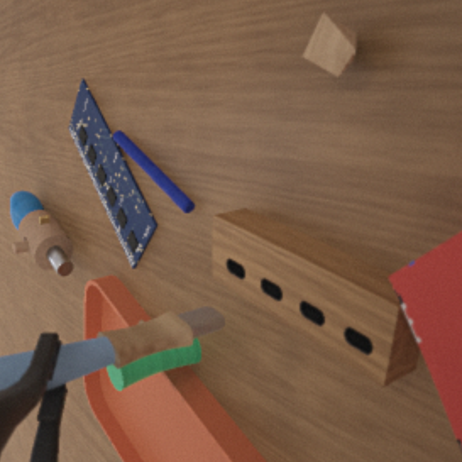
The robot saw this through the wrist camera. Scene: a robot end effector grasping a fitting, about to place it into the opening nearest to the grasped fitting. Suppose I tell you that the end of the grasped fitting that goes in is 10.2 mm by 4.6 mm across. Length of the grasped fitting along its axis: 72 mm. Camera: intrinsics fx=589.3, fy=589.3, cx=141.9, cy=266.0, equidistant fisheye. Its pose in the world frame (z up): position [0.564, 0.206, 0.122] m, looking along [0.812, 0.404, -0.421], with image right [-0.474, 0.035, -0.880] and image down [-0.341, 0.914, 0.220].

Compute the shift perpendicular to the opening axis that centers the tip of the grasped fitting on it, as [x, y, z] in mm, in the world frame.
[2.0, -2.0, 0.0]
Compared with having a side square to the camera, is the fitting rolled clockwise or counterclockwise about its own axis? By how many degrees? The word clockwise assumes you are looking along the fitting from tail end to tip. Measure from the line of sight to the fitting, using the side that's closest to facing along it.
clockwise, 34°
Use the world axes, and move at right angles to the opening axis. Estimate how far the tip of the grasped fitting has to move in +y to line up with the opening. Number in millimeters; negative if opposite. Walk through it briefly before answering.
Move down in the image ≈ -2.8 mm, along [-0.55, 0.83, 0.00]
Move away from the camera ≈ 0.6 mm, along [0.83, 0.55, 0.00]
y: -2.8 × 0.83 + 0.6 × 0.55 = -2.0 mm
Answer: -2.0
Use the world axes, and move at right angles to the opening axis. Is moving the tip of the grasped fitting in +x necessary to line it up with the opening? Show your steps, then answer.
Move down in the image ≈ -2.8 mm, along [-0.55, 0.83, 0.00]
Move away from the camera ≈ 0.6 mm, along [0.83, 0.55, 0.00]
x: -2.8 × -0.55 + 0.6 × 0.83 = 2.0 mm
Answer: yes
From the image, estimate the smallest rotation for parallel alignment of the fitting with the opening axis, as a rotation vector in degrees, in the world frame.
[0, 0, 0]
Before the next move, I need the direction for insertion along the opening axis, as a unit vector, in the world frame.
[0.00, 0.00, -1.00]
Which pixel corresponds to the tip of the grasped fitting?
[216, 316]
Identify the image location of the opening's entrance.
[271, 289]
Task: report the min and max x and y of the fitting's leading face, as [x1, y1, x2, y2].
[208, 306, 225, 326]
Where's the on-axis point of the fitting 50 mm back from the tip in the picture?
[52, 366]
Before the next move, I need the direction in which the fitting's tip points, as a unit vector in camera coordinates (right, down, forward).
[0.88, -0.22, 0.42]
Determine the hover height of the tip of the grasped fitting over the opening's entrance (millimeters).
21.8 mm
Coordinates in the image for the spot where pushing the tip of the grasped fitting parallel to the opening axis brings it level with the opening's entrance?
[274, 297]
